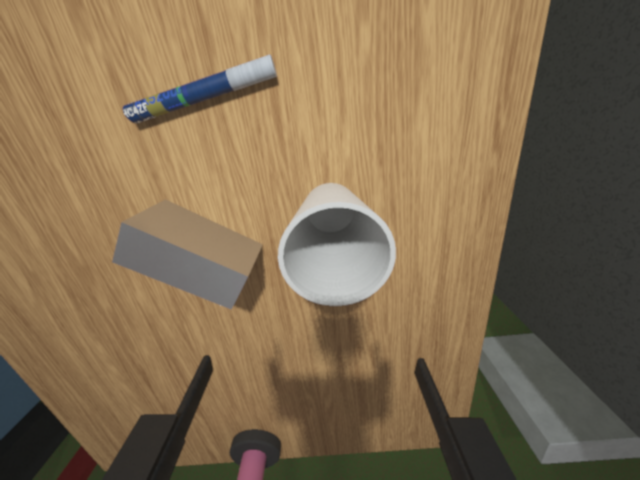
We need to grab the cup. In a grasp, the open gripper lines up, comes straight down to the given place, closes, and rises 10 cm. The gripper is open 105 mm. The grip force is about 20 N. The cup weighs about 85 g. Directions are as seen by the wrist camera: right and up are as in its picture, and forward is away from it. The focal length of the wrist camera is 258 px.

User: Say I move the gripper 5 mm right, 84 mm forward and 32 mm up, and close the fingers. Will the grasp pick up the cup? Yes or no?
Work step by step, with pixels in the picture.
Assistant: Open fingertips: (260, 276) and (384, 279)
Their height above the table: 88 mm
Way in: clear.
The fingers overlap it by 24 mm from their tips.
They only catch its edge, so the first finger pushes it aside.
Answer: No
